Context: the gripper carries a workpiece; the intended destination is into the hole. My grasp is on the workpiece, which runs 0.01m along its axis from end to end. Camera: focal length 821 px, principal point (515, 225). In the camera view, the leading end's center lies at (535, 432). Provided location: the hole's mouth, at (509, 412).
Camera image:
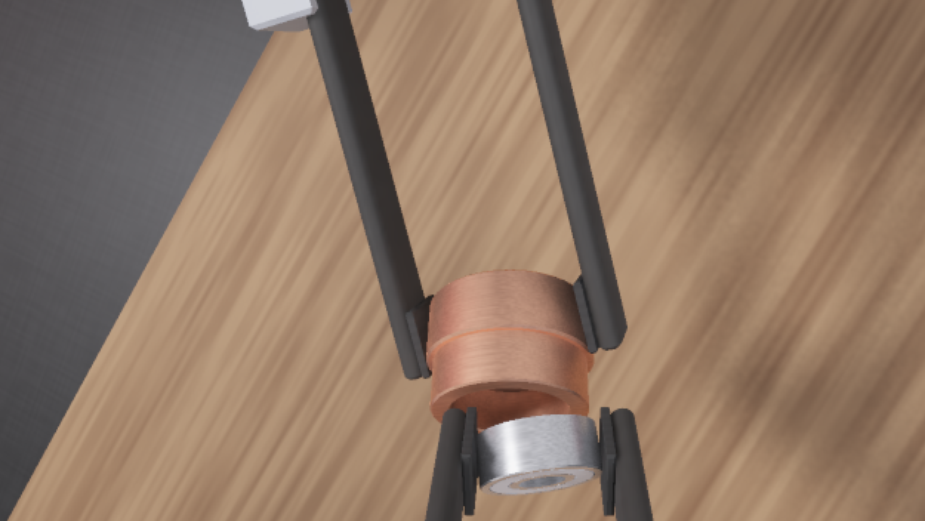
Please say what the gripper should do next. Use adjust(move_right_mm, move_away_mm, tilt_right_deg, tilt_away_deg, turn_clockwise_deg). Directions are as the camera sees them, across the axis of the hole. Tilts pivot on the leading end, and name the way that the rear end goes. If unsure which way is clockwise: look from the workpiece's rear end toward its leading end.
adjust(-5.2, 4.3, -8, -6, 0)
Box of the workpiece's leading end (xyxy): [474, 414, 594, 448]
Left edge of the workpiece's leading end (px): (474, 440)
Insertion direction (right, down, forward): [0.01, -0.83, 0.56]
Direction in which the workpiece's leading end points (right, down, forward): [-0.13, -0.87, 0.47]
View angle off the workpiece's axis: 76°
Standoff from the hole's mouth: 6 mm
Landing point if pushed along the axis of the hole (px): (534, 404)
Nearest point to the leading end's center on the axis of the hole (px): (509, 439)
